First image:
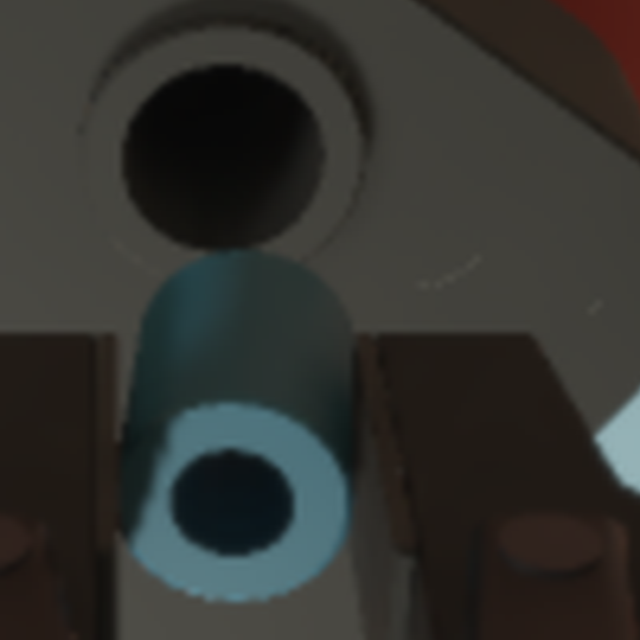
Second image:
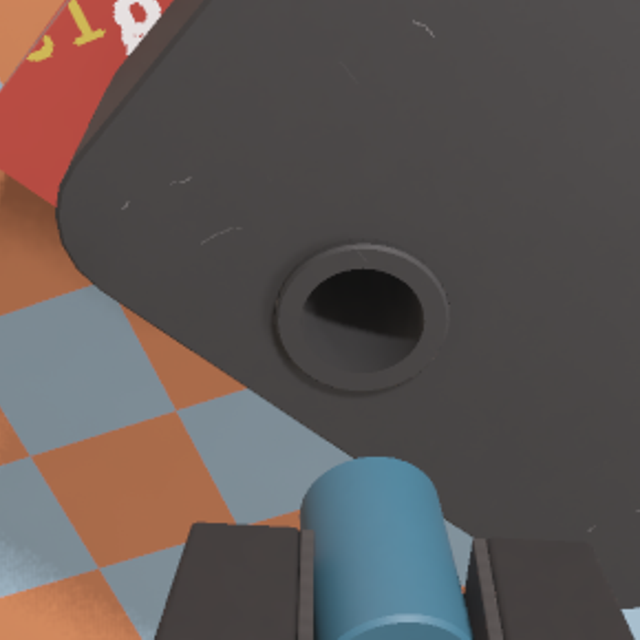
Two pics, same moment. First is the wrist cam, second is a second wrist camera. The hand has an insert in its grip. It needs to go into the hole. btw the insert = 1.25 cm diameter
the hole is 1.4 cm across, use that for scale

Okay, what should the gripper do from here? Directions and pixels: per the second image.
Swing the insert's tail end 5° left, pivoting on its leading end. Move the insert 0.7 mm towards the camera. Then slide it straight in.
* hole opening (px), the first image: (223,160)
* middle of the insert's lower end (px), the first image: (246,348)
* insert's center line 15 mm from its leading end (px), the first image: (234,481)
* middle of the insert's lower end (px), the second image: (369,512)
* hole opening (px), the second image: (362,322)
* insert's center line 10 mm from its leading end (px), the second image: (385,601)
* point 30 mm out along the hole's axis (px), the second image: (372,515)
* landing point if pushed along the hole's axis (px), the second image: (360,327)
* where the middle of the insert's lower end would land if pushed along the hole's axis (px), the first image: (225,150)
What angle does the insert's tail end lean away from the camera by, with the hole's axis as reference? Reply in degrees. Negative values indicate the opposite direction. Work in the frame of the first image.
-1
